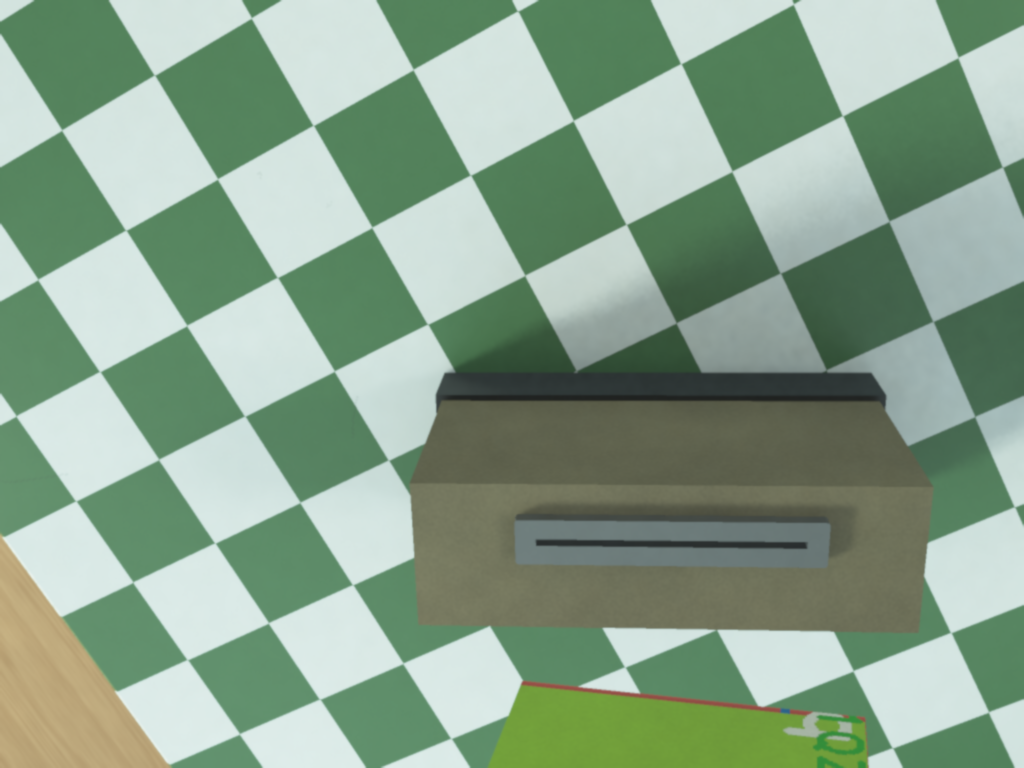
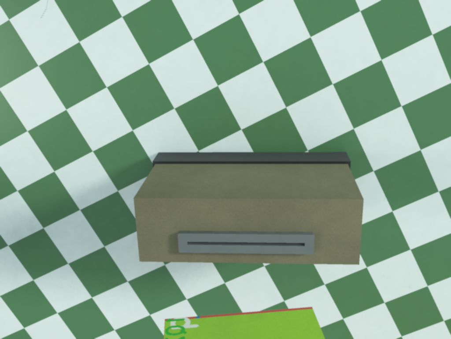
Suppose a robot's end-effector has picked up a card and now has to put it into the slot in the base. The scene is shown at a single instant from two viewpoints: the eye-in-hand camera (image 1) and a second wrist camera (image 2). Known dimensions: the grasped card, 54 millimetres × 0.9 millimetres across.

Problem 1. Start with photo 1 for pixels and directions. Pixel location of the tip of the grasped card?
[687, 700]
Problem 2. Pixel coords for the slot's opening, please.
[670, 544]
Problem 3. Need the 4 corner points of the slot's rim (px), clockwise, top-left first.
[539, 539], [803, 542], [803, 548], [539, 546]
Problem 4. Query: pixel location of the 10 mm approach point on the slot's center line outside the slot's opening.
[673, 568]
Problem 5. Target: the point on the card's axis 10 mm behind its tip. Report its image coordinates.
[681, 739]
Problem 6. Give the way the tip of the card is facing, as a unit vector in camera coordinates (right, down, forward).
[0.23, -0.33, 0.92]
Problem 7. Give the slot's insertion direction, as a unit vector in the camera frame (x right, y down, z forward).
[0.07, -0.33, 0.94]
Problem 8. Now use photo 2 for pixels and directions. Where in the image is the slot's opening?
[245, 243]
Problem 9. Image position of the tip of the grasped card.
[239, 313]
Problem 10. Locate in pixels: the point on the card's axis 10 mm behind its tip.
[242, 330]
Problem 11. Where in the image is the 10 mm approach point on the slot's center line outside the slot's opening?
[244, 254]
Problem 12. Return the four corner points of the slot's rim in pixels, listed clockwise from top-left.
[188, 241], [303, 243], [303, 246], [188, 244]
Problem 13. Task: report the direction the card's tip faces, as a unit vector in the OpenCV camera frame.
[-0.09, -0.33, 0.94]
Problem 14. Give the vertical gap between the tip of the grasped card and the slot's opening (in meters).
0.0531 m
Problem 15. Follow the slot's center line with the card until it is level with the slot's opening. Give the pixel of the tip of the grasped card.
[245, 244]
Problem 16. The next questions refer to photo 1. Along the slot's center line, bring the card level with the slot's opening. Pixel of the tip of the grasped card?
[670, 543]
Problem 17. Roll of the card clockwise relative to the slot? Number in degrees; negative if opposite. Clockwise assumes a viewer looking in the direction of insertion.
-1
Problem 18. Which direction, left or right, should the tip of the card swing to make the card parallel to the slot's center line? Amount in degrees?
left, 9°
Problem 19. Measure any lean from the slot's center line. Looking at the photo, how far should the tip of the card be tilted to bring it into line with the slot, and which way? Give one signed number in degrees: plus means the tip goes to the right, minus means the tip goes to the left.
-9°
